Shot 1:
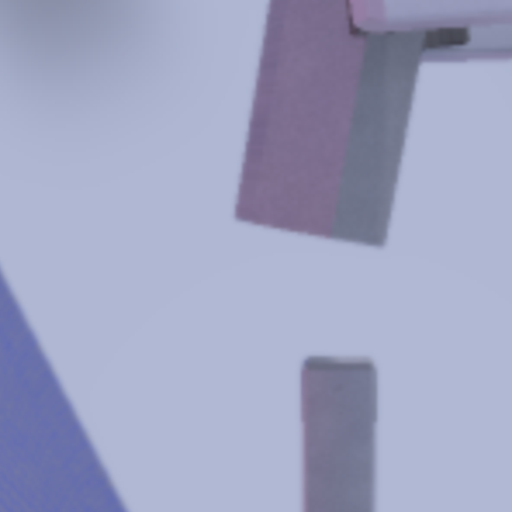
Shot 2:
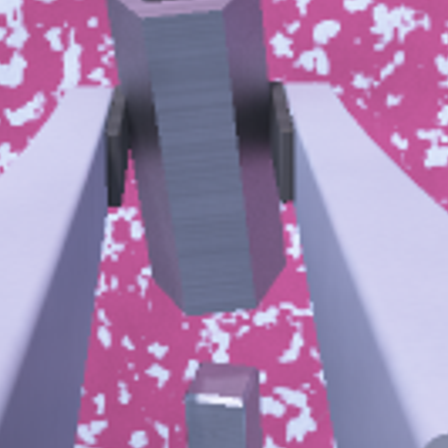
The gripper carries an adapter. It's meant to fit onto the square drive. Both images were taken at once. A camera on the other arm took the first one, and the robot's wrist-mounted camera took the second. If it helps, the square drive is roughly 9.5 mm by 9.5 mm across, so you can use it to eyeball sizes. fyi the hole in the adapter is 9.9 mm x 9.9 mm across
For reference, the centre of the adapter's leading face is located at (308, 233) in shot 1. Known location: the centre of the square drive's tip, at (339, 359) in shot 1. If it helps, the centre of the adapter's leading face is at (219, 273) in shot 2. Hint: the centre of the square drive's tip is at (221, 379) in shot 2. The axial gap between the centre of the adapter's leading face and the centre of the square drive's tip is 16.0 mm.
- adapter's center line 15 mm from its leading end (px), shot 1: (330, 111)
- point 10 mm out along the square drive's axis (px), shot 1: (339, 280)
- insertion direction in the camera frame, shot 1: [0.00, 0.97, 0.23]
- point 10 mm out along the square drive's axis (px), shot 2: (218, 322)
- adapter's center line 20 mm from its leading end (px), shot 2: (205, 165)
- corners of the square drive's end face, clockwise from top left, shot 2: (203, 360), (254, 366), (241, 399), (188, 392)
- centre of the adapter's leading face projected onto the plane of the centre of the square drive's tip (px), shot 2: (224, 363)
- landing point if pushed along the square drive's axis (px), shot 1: (309, 360)
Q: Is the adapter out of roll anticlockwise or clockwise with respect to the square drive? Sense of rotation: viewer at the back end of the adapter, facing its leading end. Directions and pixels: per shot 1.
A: anticlockwise
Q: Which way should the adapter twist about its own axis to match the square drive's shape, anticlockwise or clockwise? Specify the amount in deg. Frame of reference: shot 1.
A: 17° clockwise
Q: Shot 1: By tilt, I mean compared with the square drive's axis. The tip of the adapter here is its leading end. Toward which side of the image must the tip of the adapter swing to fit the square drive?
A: Right
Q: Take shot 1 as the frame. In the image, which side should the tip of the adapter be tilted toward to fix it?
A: Right
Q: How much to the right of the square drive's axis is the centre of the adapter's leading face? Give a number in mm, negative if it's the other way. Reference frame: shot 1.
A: -4
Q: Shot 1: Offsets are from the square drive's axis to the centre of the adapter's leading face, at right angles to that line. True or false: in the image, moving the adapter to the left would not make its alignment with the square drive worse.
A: False
